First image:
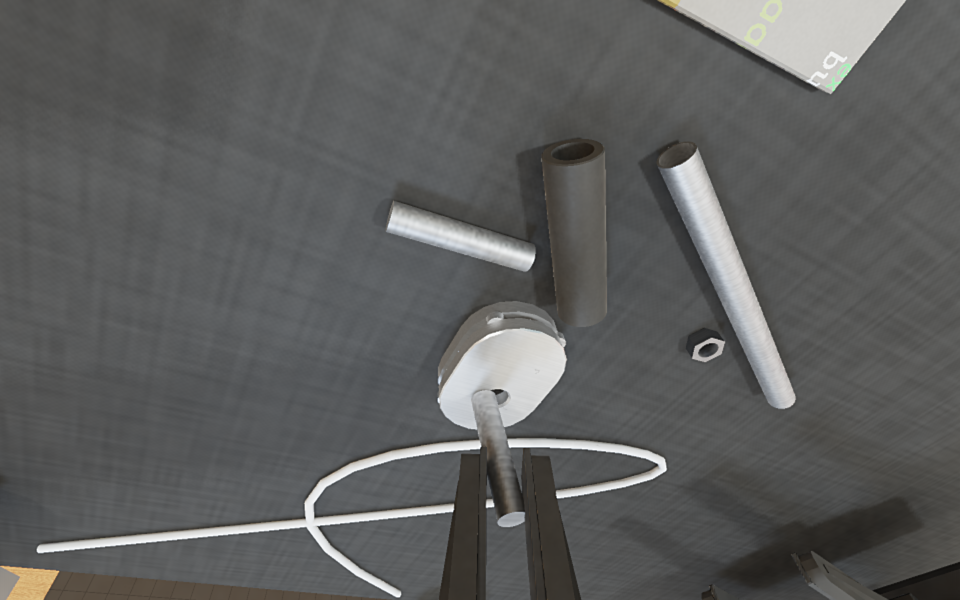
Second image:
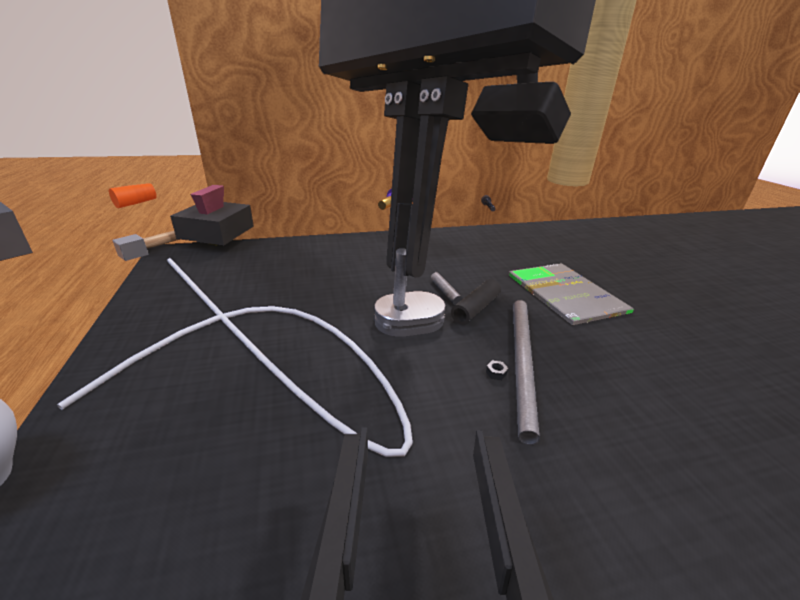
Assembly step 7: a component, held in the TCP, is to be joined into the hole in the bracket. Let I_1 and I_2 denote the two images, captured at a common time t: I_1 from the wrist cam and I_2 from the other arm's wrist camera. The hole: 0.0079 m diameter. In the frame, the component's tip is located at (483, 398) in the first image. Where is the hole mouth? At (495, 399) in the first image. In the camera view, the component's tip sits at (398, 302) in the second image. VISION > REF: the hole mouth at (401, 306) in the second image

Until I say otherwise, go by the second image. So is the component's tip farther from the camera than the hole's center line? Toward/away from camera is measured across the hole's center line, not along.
yes

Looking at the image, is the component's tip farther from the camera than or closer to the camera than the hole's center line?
farther

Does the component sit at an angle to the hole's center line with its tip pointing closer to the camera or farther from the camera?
farther

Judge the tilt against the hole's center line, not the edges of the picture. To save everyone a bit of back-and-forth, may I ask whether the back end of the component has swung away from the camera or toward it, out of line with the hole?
Toward

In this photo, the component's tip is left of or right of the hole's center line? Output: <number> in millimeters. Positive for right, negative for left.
-2

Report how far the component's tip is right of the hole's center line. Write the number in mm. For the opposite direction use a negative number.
-2
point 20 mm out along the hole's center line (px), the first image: (505, 456)
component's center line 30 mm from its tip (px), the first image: (506, 492)
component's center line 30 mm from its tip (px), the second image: (401, 262)
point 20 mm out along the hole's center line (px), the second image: (402, 278)
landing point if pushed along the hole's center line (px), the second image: (398, 303)
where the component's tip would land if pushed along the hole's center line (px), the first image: (483, 397)
